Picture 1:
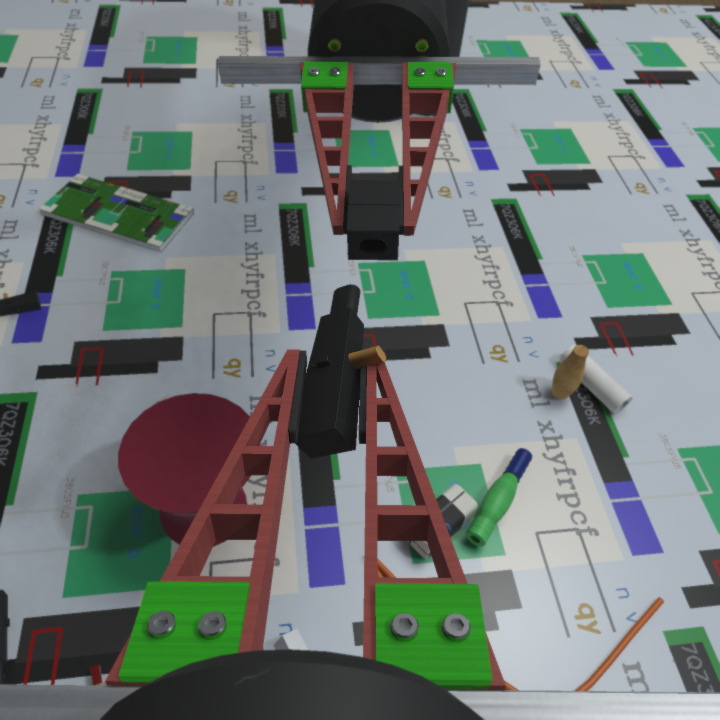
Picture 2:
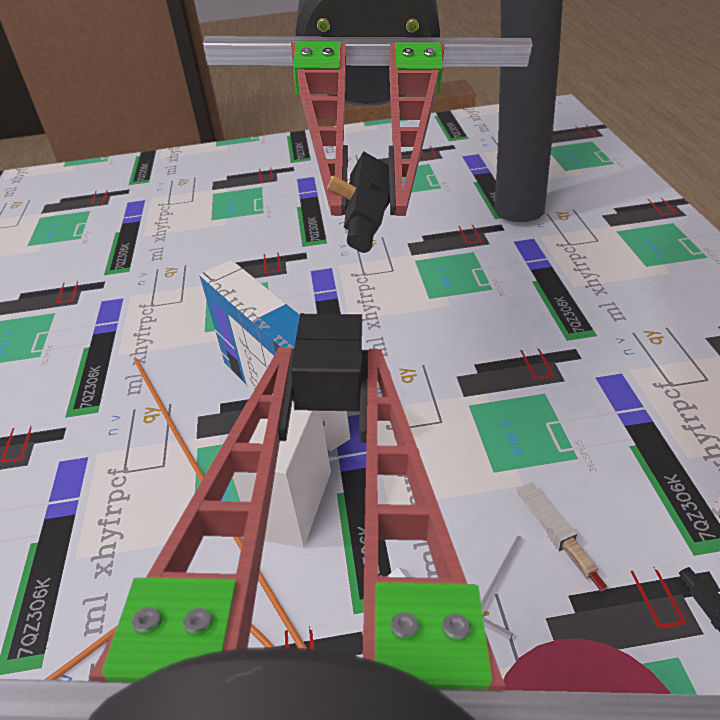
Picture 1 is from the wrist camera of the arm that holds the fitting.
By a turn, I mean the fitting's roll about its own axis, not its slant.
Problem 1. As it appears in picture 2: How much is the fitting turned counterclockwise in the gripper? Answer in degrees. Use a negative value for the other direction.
-28
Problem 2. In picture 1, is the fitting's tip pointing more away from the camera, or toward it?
away
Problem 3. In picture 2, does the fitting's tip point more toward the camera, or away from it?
toward
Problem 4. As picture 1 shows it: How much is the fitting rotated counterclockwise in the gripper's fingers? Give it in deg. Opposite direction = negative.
+28
